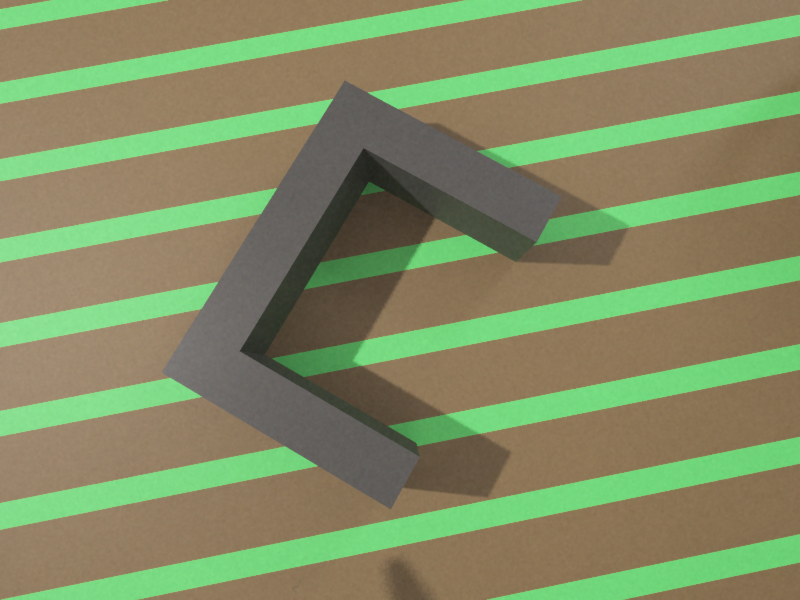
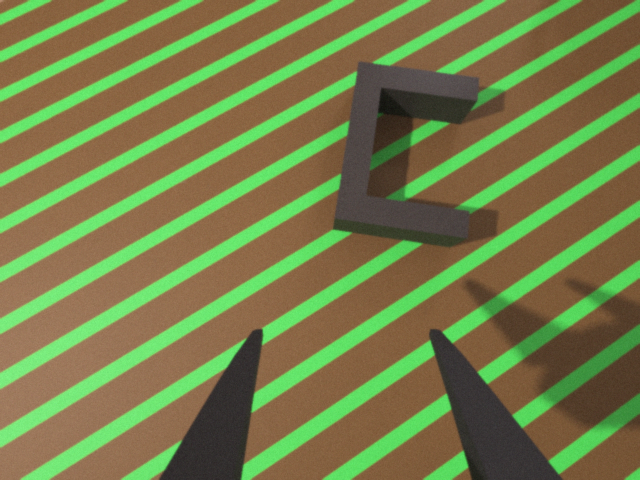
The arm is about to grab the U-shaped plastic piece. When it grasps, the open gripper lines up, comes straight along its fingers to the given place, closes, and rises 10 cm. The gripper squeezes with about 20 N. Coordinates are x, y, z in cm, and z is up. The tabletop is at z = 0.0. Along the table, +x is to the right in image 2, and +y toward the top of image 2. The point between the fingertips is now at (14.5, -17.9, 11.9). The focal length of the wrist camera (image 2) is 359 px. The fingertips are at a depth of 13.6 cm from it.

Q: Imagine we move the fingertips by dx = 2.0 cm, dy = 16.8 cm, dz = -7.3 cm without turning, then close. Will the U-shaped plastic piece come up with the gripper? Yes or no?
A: No

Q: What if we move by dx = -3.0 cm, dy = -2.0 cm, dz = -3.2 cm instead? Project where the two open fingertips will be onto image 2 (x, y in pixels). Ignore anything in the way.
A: (205, 373) and (344, 373)

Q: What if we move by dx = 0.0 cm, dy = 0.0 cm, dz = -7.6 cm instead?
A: (283, 326) and (390, 326)
